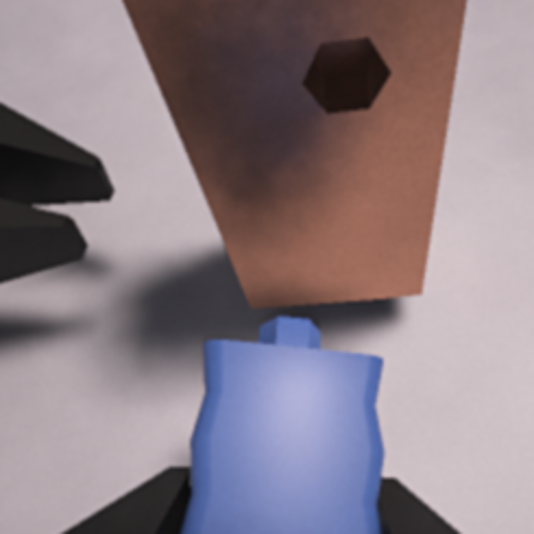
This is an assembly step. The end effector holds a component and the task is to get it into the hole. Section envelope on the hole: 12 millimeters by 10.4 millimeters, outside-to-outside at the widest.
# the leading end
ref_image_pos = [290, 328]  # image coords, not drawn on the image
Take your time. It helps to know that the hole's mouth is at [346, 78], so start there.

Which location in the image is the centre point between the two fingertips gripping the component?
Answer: [282, 496]

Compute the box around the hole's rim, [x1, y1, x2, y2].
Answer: [303, 37, 389, 113]

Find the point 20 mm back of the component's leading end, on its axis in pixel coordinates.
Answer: [282, 448]

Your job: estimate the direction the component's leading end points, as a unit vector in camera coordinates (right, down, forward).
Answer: [0.05, -0.92, 0.38]

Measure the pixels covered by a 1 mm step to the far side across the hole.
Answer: 6.9

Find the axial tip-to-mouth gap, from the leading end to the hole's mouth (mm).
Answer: 20.1

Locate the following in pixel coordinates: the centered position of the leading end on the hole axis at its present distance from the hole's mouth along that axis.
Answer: [357, 192]

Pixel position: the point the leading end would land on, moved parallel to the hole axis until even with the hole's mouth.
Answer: [289, 233]

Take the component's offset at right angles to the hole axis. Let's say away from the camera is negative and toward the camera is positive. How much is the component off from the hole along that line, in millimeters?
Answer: -31.2 mm

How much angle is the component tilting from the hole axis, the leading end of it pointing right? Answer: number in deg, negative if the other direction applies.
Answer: 4

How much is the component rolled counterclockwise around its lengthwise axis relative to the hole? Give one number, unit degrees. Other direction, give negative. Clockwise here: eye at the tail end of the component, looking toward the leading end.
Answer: -15

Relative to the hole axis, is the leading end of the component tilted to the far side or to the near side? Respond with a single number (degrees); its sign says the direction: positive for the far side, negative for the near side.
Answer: -6
